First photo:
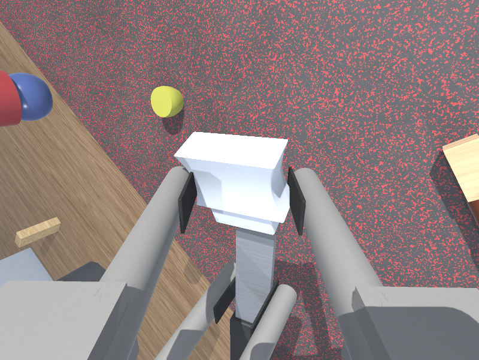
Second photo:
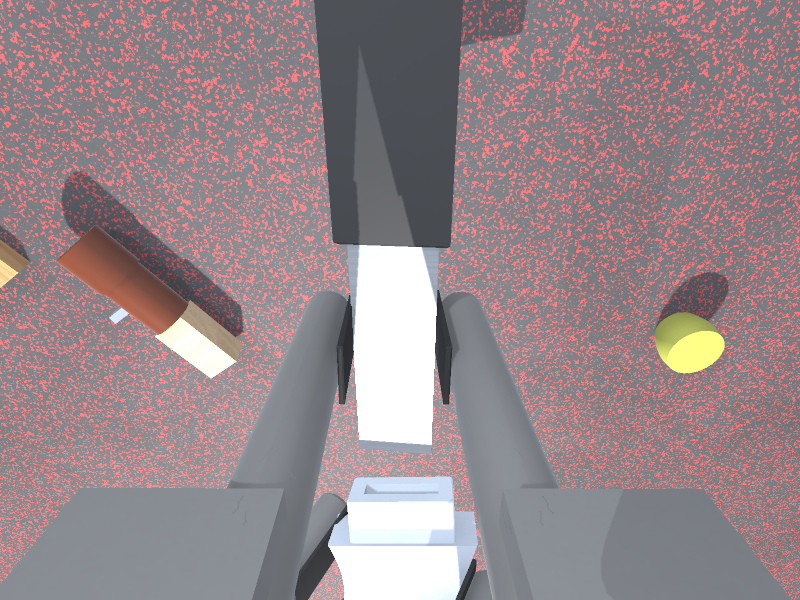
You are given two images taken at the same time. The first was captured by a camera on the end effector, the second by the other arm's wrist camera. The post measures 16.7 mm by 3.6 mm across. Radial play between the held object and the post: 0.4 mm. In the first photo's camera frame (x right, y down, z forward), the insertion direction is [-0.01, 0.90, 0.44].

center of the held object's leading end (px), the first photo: (249, 216)
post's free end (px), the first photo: (256, 232)
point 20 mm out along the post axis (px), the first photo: (257, 190)
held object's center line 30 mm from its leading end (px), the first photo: (231, 158)
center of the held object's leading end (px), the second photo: (401, 488)
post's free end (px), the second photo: (396, 445)
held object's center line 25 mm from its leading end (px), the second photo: (406, 583)
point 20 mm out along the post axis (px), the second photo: (396, 501)
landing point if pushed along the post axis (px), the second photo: (401, 459)
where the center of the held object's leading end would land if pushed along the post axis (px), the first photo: (248, 237)

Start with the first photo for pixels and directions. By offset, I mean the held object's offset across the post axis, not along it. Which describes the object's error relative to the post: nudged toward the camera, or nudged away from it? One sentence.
It's nudged toward the camera.

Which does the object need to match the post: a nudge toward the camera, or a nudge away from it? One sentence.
It needs a nudge away from the camera.

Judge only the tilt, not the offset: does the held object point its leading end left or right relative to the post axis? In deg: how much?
right, 12°

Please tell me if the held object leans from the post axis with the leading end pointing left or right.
right

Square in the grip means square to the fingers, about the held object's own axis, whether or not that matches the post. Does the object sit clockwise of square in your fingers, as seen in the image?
Yes

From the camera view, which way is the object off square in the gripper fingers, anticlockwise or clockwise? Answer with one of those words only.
clockwise

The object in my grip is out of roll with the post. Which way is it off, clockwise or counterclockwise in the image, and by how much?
Clockwise, by 2°.

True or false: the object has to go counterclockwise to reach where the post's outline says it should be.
True.

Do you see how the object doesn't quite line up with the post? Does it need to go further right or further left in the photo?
It needs to go further right.

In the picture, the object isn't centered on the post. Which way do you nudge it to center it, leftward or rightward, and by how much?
Rightward, 3.0 mm

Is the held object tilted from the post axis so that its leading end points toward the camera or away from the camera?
away

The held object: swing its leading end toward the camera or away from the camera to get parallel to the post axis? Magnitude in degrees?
toward, 18°

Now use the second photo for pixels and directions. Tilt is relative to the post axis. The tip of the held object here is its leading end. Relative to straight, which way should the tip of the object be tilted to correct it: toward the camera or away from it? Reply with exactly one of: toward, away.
toward
